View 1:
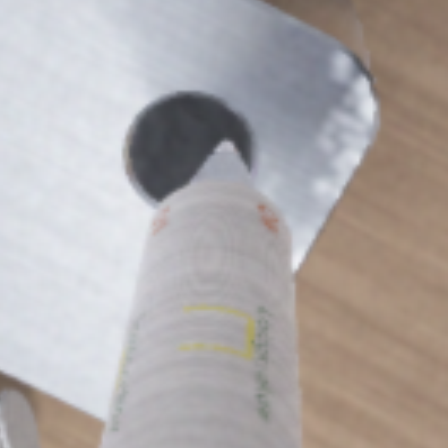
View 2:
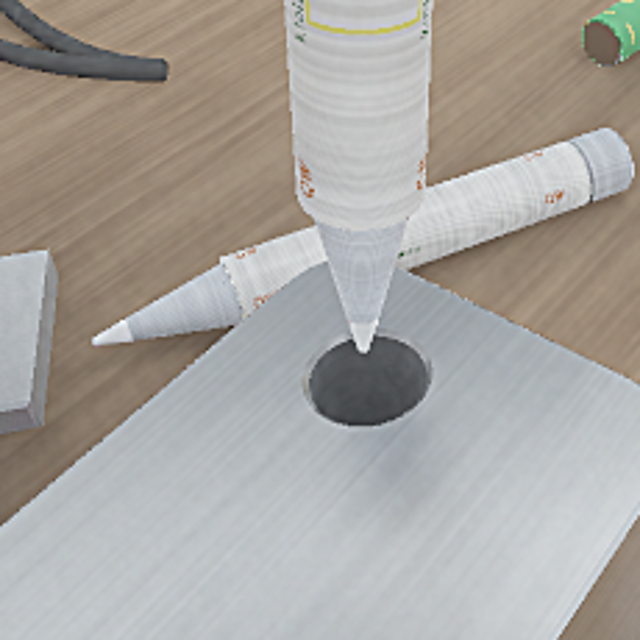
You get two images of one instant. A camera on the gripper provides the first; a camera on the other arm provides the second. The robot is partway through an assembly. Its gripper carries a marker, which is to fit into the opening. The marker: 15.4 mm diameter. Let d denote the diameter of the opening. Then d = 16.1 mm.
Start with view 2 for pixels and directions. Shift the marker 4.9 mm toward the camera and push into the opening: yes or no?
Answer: No. Swing the marker's tail end 5 deg left, pivoting on its leading end. Then make that move, and guide it straight in.
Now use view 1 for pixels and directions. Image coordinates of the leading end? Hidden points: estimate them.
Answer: (226, 146)
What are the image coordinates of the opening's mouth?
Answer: (190, 156)
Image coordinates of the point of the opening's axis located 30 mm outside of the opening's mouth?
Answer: (165, 246)
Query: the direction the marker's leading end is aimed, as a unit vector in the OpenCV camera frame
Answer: [0.06, -0.34, 0.94]
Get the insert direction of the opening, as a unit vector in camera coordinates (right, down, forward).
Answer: [0.09, -0.27, 0.96]
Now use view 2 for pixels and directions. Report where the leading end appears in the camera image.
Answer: (363, 348)
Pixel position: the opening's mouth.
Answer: (367, 375)
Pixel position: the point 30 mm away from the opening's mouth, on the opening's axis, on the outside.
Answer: (344, 206)
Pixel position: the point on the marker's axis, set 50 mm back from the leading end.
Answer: (359, 28)
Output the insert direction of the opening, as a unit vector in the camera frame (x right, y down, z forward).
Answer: [0.00, 0.74, 0.67]
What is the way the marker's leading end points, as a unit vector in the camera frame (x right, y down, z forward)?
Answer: [-0.08, 0.75, 0.66]
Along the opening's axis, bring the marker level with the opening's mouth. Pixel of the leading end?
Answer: (363, 349)
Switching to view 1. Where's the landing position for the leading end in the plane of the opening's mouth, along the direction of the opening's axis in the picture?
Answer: (227, 145)
